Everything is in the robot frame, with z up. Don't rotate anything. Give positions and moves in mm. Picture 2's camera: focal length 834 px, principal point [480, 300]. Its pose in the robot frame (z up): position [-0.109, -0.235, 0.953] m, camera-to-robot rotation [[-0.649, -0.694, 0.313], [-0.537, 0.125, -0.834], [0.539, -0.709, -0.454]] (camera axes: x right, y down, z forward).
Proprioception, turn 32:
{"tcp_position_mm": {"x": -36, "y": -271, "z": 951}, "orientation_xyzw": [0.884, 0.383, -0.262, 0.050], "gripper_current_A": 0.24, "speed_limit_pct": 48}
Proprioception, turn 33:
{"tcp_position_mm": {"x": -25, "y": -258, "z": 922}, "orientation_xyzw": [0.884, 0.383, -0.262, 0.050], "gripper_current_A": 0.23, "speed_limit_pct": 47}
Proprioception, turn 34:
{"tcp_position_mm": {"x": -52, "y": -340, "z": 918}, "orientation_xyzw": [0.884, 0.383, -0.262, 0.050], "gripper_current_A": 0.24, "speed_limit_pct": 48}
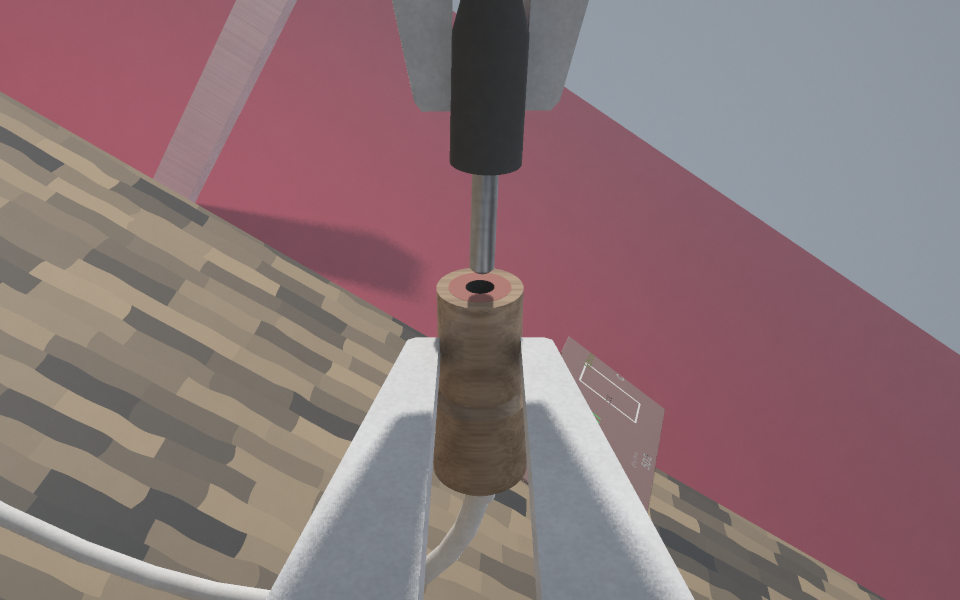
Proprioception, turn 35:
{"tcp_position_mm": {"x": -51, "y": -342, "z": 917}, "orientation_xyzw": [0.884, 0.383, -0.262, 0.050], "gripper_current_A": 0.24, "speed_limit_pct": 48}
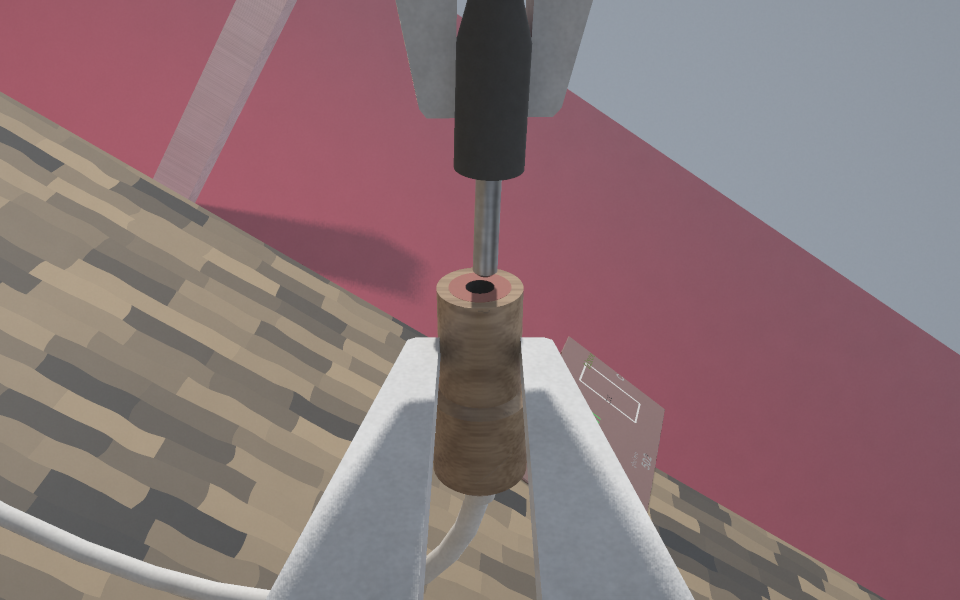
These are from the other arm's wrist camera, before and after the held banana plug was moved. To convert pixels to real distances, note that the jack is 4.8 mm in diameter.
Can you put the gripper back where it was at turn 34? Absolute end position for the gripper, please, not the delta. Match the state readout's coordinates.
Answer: {"x": -52, "y": -340, "z": 918}
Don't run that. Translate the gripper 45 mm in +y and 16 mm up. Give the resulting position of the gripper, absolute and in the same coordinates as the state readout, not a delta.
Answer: {"x": -51, "y": -297, "z": 933}
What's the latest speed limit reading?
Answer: 48%
